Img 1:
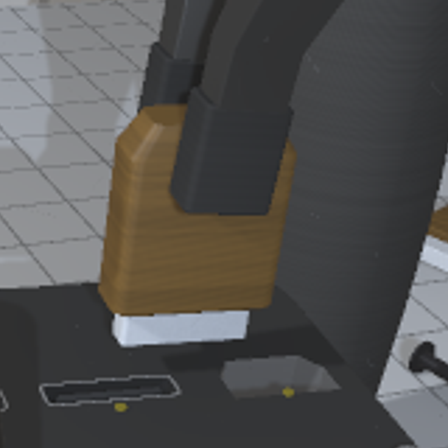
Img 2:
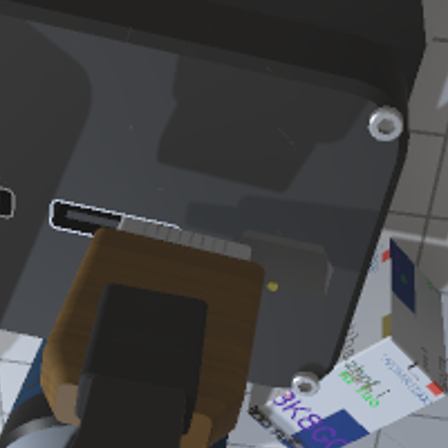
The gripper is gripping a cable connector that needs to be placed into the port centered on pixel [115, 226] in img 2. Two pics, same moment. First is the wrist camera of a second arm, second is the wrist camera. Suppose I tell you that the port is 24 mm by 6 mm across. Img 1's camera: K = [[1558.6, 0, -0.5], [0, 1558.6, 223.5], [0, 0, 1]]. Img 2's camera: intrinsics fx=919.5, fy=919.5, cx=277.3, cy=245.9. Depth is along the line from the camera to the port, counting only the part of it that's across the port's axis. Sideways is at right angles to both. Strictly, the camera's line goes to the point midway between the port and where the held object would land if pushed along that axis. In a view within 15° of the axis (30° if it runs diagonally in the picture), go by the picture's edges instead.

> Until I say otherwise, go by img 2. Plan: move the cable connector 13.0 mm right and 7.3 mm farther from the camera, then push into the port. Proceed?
Not yet. That move goes the wrong way. Shift the cable connector 13.0 mm left and 7.3 mm farther from the camera. Then slide it straight in.
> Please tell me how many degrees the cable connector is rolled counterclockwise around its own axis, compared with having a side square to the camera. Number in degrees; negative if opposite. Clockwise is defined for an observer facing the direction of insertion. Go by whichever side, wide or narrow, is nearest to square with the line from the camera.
3.8
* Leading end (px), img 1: (178, 334)
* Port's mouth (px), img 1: (110, 390)
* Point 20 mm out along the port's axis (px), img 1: (122, 291)
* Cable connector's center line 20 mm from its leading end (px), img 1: (193, 236)
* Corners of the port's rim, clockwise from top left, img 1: (40, 386), (167, 375), (179, 393), (50, 405)
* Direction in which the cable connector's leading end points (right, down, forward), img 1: [-0.07, 0.89, 0.45]
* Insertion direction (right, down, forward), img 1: [-0.07, 0.89, 0.45]
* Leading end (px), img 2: (185, 242)
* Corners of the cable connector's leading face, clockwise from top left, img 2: (122, 214), (252, 245), (246, 270), (118, 239)
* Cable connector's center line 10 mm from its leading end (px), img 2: (175, 276)
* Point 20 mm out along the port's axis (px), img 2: (87, 293)
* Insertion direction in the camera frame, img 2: [0.09, -0.59, 0.80]
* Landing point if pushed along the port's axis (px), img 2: (191, 220)
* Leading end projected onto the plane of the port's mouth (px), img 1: (174, 368)
